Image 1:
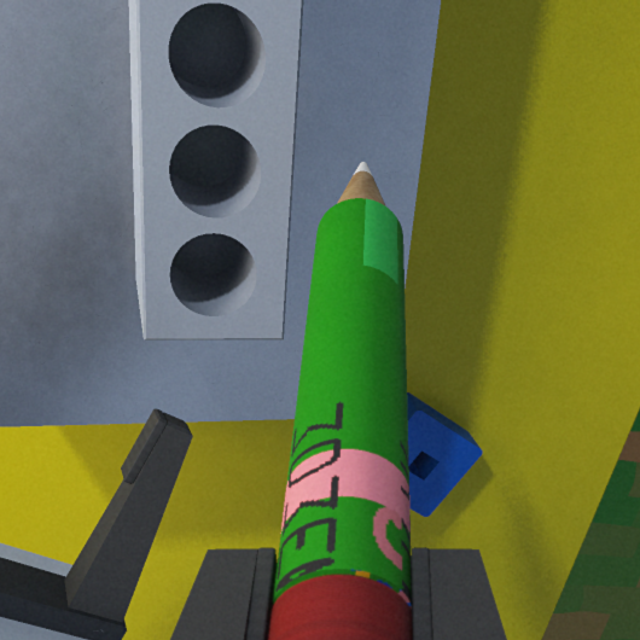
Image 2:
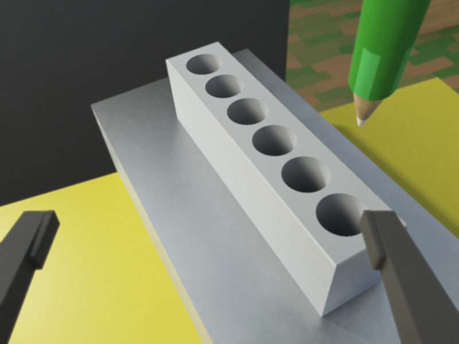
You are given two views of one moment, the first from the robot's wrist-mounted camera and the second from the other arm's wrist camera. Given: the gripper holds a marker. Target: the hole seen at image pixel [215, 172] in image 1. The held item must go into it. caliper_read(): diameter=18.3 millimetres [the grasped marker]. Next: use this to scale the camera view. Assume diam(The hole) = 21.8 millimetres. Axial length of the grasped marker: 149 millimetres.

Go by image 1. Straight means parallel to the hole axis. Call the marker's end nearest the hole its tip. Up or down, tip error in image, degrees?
Up 11.5°
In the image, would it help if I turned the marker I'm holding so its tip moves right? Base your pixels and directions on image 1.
No
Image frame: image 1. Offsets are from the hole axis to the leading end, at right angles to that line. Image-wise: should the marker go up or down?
Down
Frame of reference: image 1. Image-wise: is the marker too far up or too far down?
Too far up
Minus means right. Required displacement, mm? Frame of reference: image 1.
34.2 mm
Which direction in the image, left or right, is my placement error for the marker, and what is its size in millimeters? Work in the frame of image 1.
Right, 34.2 mm
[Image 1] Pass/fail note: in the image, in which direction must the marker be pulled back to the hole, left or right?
Left
